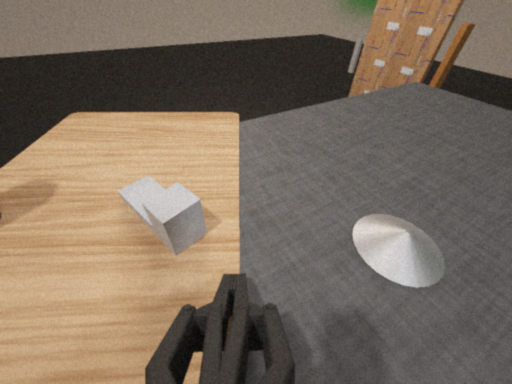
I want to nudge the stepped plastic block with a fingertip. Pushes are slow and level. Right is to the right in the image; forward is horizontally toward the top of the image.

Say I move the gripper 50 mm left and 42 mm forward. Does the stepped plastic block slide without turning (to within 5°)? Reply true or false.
true
